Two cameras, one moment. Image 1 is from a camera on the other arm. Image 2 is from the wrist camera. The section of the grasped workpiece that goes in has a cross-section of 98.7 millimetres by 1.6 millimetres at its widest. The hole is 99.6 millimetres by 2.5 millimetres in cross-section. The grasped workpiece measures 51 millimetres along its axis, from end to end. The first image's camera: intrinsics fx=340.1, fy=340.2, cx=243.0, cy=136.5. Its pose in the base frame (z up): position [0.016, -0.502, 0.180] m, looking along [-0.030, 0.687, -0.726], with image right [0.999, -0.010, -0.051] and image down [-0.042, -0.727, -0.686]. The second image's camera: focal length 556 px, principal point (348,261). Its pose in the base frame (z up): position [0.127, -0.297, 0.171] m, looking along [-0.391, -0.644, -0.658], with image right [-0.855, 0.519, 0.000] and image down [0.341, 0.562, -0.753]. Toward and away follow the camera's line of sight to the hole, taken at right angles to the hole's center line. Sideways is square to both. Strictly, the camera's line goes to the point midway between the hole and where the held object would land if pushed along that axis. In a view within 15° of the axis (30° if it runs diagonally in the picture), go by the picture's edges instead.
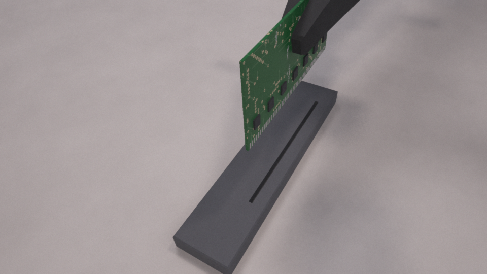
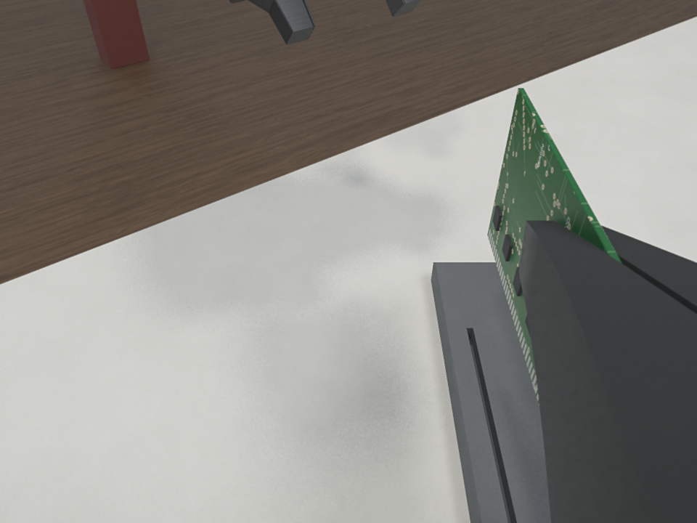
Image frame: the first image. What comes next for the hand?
It's lined up and straight, so guide it straight in.
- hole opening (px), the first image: (287,145)
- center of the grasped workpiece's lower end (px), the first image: (291,92)
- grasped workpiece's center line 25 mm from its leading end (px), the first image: (293,54)
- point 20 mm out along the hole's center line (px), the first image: (289,124)
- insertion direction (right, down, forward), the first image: [0.05, 0.69, 0.73]
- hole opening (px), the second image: (495,446)
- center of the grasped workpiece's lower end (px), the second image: (525,352)
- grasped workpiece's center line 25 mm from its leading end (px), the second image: (548,283)
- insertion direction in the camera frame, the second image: [0.00, 0.75, 0.66]
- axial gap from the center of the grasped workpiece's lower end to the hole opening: 45 mm
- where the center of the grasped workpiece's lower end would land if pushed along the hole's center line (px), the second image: (495,445)
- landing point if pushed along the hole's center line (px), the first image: (287,145)
